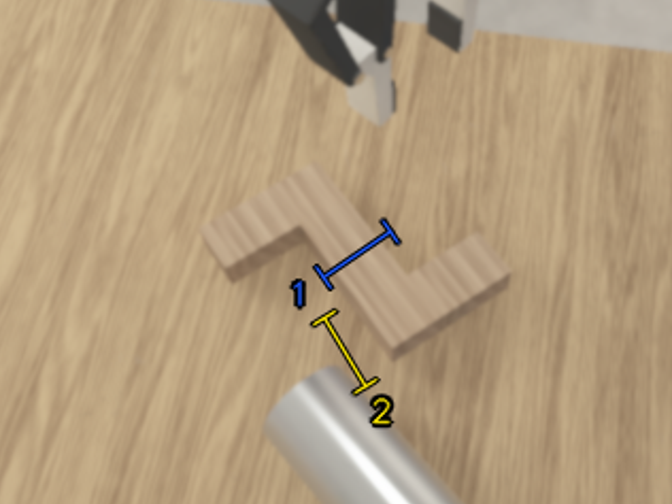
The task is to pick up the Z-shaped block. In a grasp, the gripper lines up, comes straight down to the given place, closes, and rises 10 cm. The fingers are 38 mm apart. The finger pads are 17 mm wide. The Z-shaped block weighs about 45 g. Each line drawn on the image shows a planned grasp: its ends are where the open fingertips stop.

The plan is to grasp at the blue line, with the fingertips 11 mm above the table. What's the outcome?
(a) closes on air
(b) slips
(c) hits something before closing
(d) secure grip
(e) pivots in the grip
d
